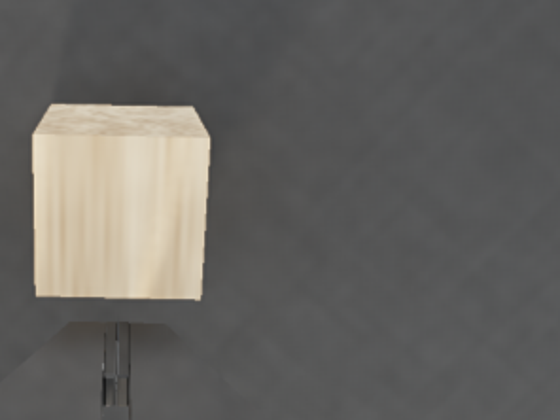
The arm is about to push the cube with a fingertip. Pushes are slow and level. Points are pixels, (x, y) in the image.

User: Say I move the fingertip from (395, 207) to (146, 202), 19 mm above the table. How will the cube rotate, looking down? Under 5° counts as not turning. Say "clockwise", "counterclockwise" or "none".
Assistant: none
